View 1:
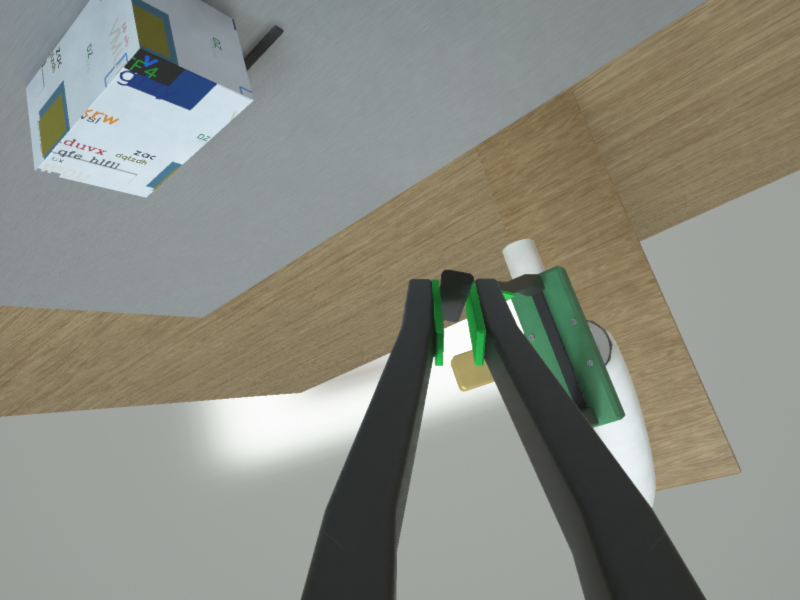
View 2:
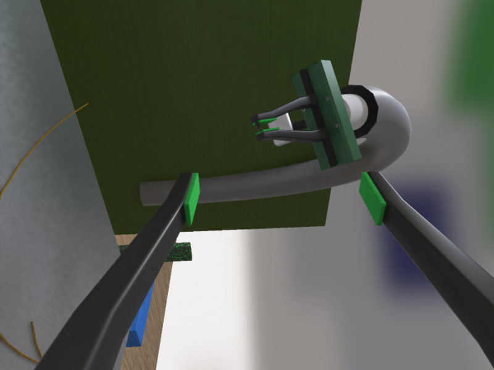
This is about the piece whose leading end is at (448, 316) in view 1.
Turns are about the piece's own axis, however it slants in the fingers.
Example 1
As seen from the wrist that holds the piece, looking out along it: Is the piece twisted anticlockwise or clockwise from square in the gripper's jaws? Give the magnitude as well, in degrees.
Clockwise, 11°
